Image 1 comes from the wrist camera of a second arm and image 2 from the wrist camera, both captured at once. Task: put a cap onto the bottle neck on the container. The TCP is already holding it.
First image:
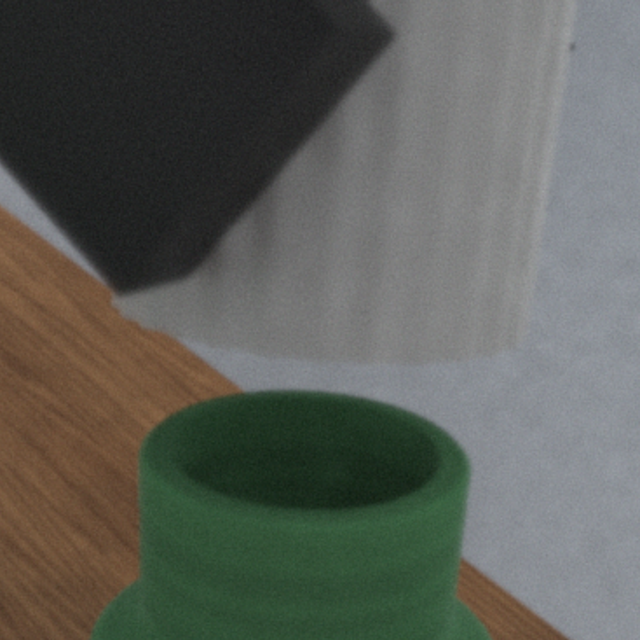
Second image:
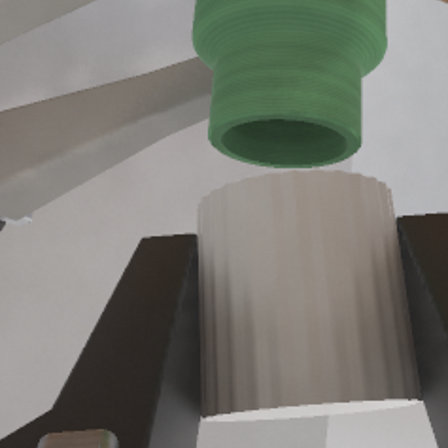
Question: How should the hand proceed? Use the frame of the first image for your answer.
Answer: Swing the cap's back end 7 degrees closer to the camera, pivoting on its leading end. Move the cap 2 mm closer to the camera. Then slide it straight on.
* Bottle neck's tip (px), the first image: (304, 449)
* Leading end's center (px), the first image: (318, 312)
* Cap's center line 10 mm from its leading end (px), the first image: (331, 173)
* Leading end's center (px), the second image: (294, 203)
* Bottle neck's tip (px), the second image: (284, 144)
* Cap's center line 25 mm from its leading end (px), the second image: (308, 374)
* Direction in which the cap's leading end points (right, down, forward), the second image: [-0.07, -0.88, 0.46]
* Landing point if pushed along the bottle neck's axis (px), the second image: (296, 143)
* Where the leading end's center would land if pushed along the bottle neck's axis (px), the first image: (310, 438)
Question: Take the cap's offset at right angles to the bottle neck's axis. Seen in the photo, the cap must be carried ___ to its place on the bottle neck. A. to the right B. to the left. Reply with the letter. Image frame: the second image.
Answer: B
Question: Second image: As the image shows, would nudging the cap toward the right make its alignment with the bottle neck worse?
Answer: Yes
